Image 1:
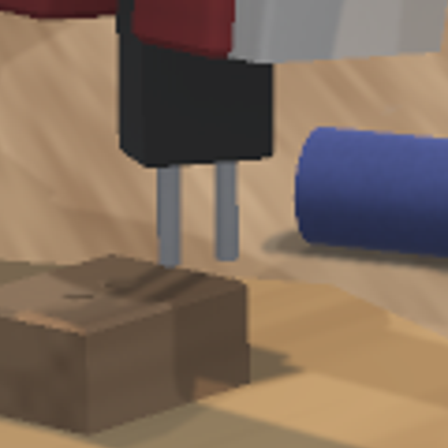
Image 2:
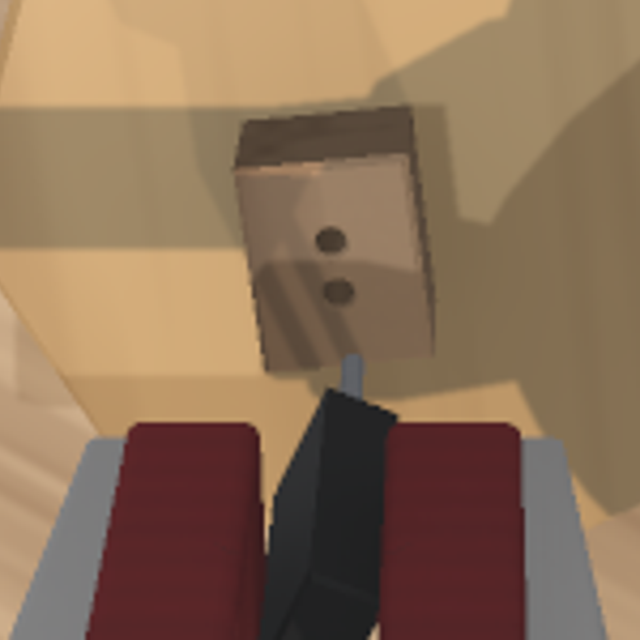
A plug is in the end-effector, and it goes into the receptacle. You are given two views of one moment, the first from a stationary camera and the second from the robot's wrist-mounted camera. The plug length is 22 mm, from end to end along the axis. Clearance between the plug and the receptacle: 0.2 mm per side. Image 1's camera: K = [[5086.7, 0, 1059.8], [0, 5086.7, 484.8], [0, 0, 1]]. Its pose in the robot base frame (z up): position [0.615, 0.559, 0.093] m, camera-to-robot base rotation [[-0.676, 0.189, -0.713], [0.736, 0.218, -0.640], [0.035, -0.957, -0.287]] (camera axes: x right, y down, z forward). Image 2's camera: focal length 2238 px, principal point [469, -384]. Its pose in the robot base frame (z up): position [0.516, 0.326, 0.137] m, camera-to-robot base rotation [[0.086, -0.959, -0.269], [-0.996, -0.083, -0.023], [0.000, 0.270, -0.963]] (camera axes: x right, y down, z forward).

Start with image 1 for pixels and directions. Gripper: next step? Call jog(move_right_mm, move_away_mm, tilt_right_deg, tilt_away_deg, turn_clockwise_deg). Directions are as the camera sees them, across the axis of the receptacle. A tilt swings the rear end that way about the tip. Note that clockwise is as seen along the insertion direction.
jog(-5.7, -5.7, 0, 0, -30)
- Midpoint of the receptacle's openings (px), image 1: [99, 288]
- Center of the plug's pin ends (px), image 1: [198, 260]
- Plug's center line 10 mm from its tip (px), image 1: [196, 94]
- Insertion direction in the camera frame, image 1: [-0.03, 0.96, 0.29]
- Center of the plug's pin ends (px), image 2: [341, 386]
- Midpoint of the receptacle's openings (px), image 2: [334, 268]
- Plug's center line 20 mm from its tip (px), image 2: [321, 615]
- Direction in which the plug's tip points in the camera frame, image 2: [0.00, -0.27, 0.96]
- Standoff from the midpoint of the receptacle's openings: 0 mm
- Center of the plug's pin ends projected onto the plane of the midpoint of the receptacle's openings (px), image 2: [342, 385]
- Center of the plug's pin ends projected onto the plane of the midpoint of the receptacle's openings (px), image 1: [198, 263]
